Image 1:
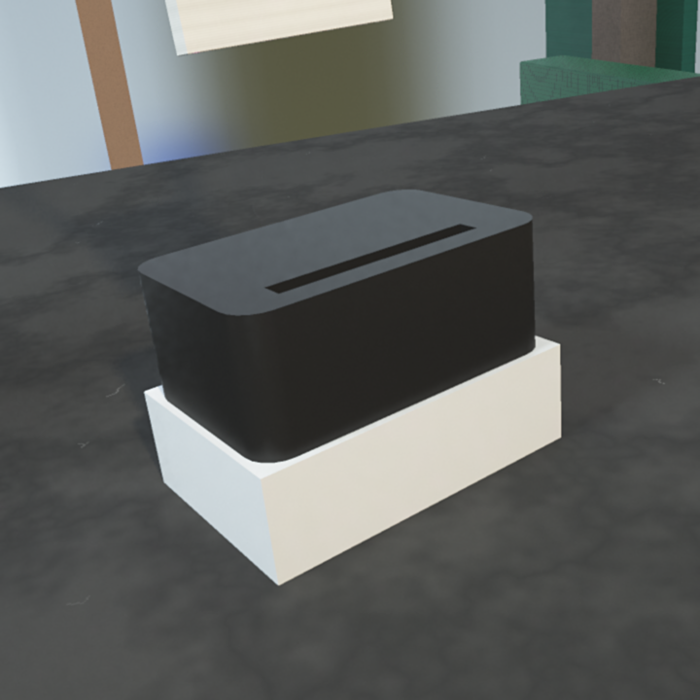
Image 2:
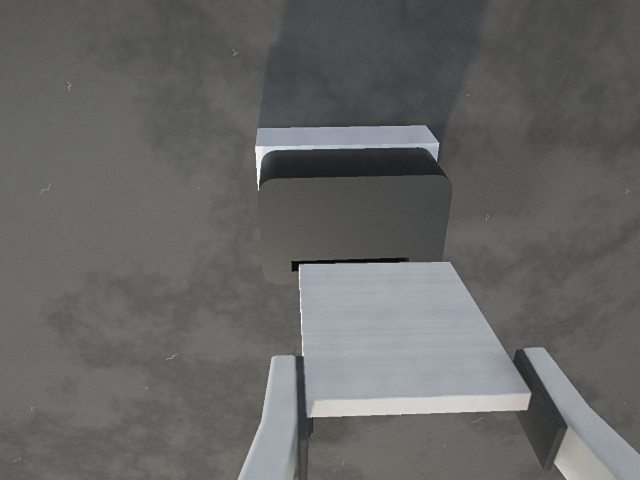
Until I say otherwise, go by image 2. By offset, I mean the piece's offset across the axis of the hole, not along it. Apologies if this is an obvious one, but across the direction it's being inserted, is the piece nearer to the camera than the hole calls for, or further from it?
nearer
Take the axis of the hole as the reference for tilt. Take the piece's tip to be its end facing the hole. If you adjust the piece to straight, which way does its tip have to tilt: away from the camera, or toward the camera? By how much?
Toward the camera, 5 degrees
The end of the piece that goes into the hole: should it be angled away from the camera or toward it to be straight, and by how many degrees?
Toward the camera, 5°
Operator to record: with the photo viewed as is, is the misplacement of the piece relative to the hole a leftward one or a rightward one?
Rightward
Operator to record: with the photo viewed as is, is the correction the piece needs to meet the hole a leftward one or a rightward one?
Leftward
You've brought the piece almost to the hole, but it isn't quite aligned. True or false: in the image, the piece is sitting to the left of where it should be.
False
